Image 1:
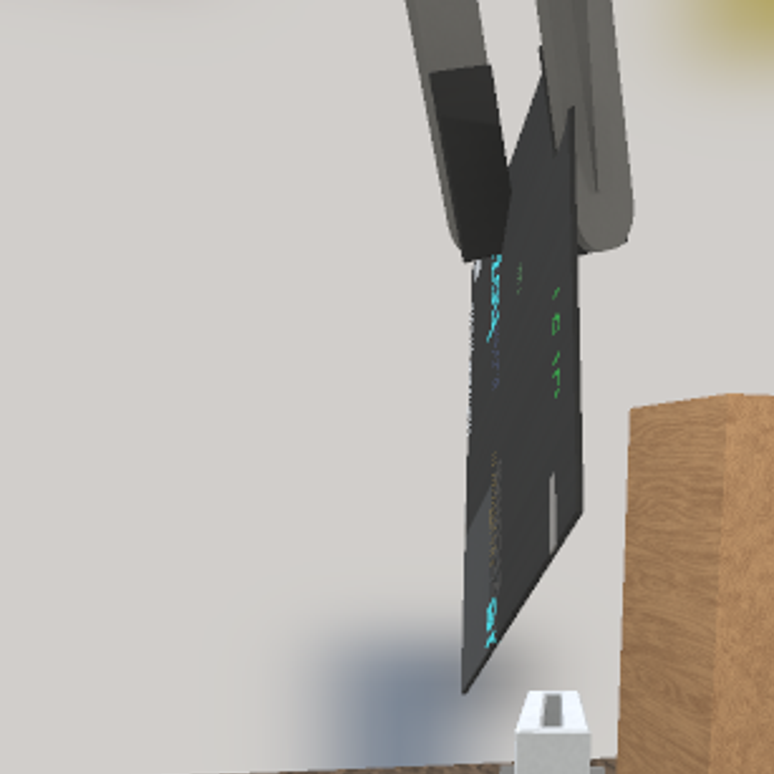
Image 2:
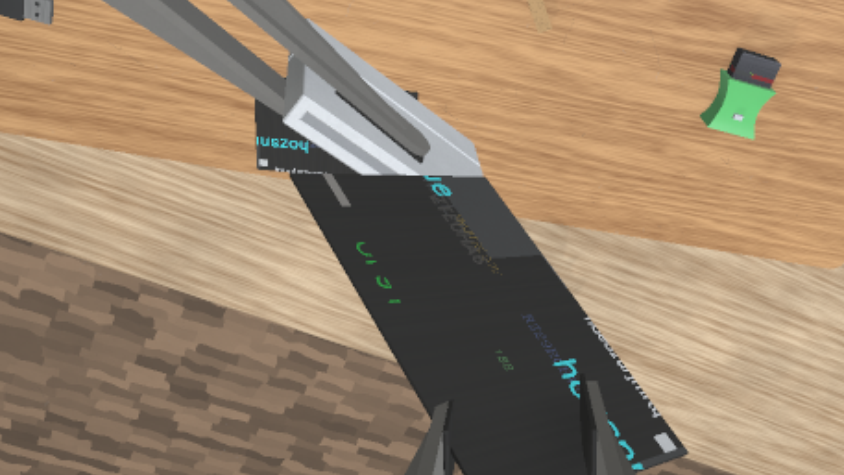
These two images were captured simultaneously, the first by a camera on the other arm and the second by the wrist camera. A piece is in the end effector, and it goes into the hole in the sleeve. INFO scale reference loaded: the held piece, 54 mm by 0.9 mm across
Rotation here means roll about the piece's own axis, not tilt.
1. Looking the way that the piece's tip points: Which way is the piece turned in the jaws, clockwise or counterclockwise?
clockwise
